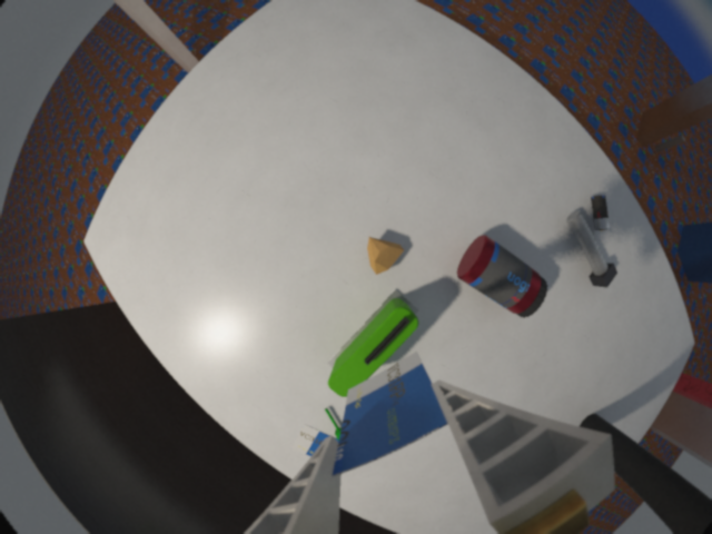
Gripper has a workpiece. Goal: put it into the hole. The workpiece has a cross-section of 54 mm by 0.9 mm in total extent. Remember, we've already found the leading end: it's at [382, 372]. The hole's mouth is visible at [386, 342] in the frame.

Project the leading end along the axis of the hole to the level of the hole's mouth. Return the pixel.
[379, 340]

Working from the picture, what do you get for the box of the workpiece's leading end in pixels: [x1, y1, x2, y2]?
[350, 352, 415, 389]

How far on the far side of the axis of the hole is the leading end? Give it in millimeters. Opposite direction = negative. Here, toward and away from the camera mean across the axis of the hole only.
-3.2

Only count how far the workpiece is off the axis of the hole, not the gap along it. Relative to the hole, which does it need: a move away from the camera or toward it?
away

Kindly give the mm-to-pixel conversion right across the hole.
1.1

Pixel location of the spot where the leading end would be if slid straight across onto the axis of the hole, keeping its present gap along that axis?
[392, 374]

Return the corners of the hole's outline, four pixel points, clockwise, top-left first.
[405, 321], [406, 322], [368, 362], [367, 361]

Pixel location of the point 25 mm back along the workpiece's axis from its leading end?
[383, 388]

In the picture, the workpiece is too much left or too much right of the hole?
Too much left

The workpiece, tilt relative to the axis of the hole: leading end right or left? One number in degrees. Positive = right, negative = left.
0

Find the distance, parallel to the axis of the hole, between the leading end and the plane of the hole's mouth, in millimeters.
Can't tell exactly from this far: about 52 to 79 mm. A closer look would settle it.

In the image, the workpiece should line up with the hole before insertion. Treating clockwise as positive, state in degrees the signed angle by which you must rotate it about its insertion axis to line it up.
-16°

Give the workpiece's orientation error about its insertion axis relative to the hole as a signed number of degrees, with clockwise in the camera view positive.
16°
